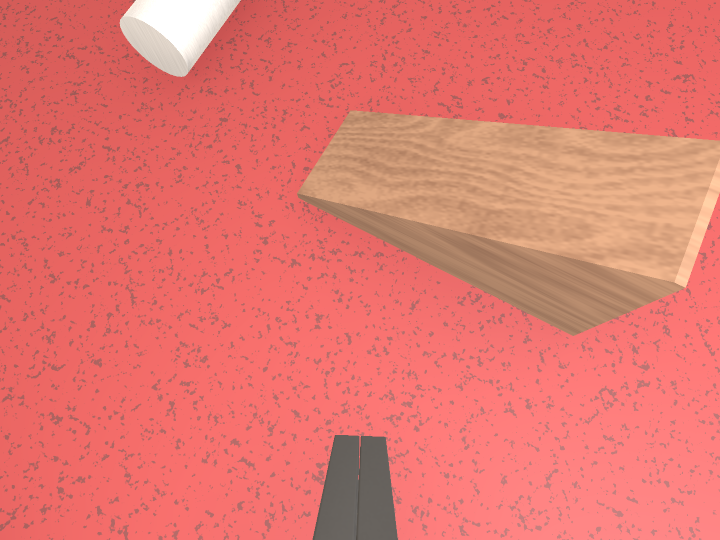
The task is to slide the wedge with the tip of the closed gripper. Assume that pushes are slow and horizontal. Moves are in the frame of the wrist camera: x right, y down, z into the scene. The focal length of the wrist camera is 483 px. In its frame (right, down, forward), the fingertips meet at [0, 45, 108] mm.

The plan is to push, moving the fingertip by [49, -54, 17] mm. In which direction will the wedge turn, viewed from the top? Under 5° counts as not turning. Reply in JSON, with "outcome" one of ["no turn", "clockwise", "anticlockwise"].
{"outcome": "anticlockwise"}
